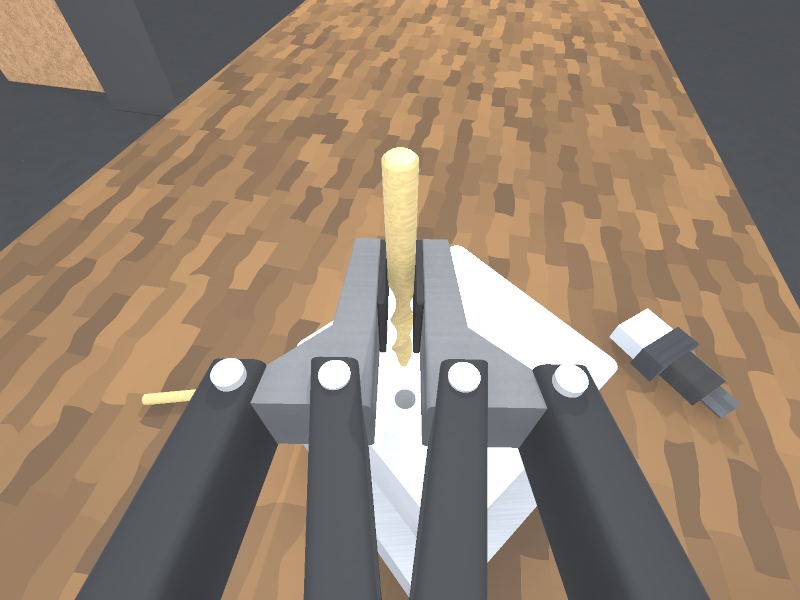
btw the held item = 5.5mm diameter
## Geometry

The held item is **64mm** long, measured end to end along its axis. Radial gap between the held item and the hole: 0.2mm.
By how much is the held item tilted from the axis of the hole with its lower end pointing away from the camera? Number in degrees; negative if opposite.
4
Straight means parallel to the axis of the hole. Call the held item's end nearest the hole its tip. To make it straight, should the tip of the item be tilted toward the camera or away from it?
The tip should be tilted 4° toward the camera.
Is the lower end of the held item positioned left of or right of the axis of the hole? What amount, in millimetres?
Left, 1 mm
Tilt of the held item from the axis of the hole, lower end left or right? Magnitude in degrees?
Right, 1°
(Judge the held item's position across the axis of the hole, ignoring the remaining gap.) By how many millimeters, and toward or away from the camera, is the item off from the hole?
8 mm away from the camera.
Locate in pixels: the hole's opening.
[405, 399]
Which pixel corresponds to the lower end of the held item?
[401, 357]
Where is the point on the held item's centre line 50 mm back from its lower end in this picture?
[400, 226]
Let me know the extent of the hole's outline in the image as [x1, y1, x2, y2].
[394, 389, 415, 409]
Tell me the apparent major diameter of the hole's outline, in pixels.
21 px
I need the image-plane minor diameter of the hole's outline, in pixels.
20 px
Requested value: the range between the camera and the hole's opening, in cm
11.4 cm
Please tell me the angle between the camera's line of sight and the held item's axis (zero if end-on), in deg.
27°
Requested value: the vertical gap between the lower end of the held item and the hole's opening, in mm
8 mm
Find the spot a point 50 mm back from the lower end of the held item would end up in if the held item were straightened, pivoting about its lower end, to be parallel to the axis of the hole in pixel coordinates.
[405, 213]
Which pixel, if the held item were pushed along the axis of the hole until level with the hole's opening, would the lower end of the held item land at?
[401, 371]
